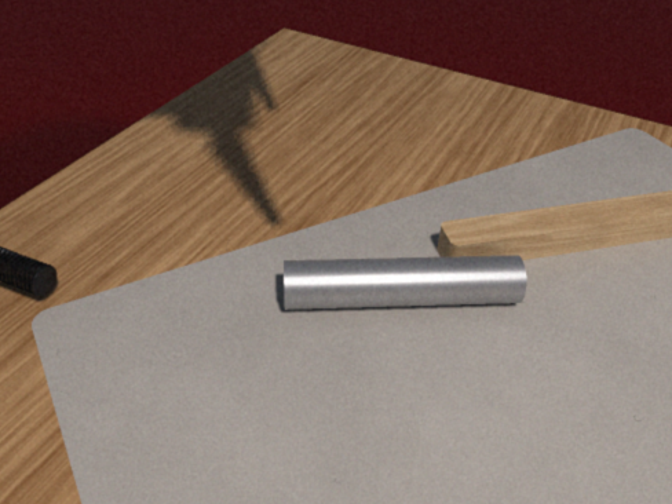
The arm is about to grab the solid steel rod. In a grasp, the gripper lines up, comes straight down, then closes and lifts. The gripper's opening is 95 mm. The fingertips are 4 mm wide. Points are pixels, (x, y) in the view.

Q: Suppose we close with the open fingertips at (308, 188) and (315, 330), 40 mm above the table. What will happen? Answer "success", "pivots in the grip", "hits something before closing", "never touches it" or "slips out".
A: never touches it
